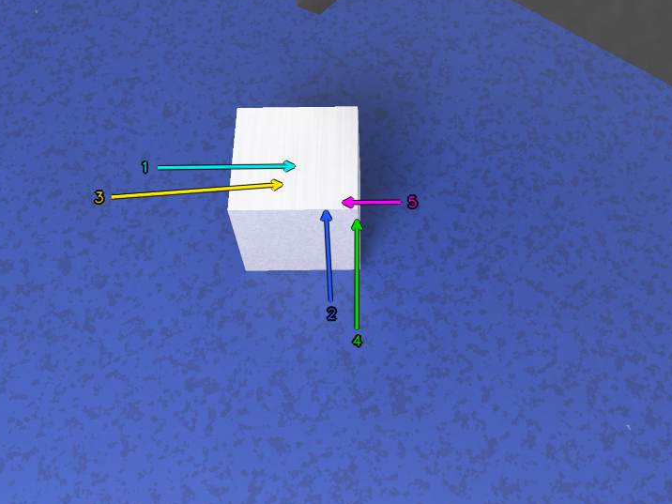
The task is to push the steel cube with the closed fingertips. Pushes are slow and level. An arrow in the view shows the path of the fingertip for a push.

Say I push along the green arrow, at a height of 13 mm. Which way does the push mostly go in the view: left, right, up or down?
up

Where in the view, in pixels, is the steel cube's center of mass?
(300, 190)

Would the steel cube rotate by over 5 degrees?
Yes
